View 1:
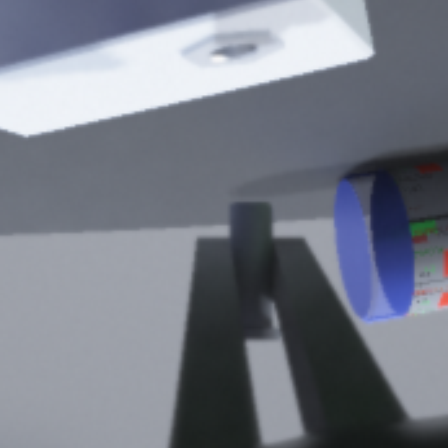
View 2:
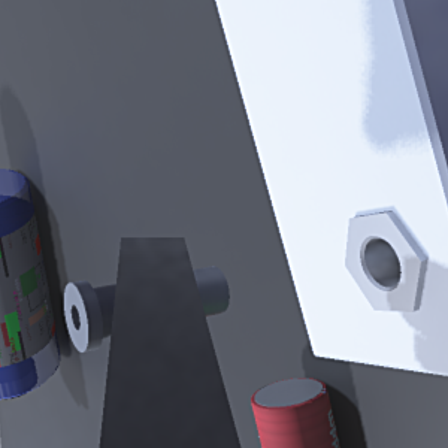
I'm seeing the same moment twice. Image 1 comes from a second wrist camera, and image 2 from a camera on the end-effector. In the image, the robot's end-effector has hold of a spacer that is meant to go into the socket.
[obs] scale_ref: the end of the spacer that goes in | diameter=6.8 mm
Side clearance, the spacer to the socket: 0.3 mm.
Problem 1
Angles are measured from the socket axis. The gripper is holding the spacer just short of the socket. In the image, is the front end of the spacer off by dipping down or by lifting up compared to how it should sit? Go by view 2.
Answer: down
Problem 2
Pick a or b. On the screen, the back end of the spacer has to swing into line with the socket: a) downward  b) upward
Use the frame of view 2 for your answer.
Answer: a
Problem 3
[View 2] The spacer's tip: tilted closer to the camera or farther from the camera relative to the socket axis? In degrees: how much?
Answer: 4° farther
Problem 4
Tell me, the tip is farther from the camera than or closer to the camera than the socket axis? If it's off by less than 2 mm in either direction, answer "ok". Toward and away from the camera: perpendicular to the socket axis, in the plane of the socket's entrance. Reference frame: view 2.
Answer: farther
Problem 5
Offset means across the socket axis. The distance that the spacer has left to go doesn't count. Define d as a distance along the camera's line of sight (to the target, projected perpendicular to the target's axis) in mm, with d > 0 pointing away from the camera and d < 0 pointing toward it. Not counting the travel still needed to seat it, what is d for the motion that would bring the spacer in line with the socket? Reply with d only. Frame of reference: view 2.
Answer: -6.3
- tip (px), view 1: [250, 204]
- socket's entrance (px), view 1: [233, 52]
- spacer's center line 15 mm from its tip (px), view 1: [251, 299]
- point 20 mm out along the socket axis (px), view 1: [252, 179]
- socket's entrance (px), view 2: [379, 263]
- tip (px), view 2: [216, 289]
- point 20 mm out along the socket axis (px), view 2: [263, 305]
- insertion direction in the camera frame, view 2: [0.90, -0.28, 0.34]
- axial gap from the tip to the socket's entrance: 22.8 mm
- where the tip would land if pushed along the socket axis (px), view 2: [344, 245]
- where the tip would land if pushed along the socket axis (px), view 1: [230, 66]
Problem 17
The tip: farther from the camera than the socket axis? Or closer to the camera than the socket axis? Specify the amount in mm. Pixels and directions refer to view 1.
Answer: 7.5 mm farther
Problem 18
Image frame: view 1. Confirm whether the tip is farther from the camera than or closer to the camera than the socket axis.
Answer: farther
